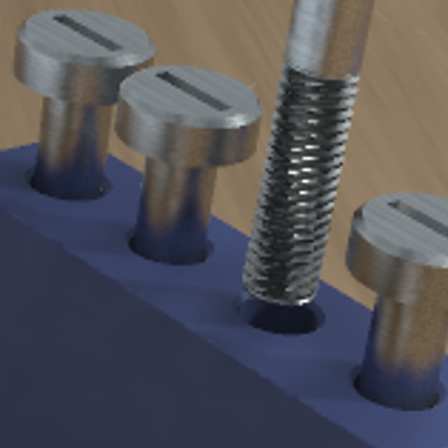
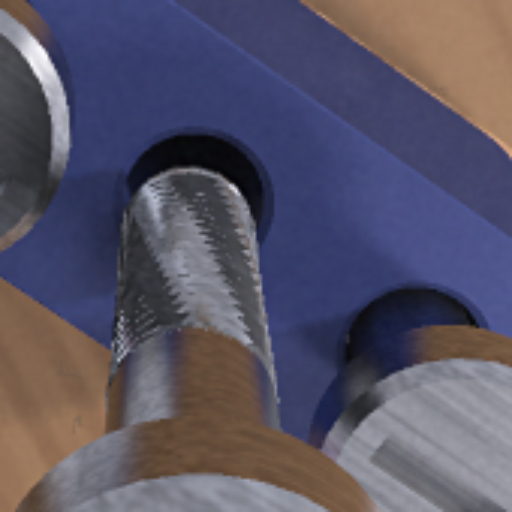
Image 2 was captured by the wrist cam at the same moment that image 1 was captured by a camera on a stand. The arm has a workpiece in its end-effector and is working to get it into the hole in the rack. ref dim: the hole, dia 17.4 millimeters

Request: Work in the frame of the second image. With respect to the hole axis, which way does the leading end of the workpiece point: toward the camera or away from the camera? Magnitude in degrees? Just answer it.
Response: away, 1°

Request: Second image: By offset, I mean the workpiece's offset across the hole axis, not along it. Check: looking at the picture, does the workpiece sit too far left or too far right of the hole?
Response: Too far left

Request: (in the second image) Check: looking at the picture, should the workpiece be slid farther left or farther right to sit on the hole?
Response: Farther right

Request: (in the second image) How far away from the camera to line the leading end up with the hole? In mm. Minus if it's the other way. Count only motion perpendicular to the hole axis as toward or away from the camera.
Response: -1.1

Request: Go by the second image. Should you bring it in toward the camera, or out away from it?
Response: In toward the camera

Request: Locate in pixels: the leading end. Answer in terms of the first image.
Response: [278, 290]

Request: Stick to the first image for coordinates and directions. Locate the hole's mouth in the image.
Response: [278, 311]

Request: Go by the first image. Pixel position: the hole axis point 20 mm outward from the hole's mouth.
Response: [294, 225]

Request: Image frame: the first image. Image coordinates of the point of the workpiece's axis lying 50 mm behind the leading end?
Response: [321, 65]

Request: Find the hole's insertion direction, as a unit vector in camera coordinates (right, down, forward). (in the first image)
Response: [-0.17, 0.88, 0.44]

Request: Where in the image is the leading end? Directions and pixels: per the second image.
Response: [187, 227]

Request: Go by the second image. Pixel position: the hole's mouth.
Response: [193, 204]

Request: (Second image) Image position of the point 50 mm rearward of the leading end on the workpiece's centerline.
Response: [192, 405]

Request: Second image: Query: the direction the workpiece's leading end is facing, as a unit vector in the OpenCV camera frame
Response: [0.00, -0.21, 0.98]

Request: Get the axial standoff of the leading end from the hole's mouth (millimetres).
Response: 5.3 mm

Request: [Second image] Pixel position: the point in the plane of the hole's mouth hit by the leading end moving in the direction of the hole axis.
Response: [187, 212]

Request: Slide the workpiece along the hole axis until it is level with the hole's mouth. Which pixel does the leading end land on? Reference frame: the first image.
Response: [274, 313]

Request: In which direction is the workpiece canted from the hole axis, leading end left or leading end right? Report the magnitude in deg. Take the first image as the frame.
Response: left, 1°

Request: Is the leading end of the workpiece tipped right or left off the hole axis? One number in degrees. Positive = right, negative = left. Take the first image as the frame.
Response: -1
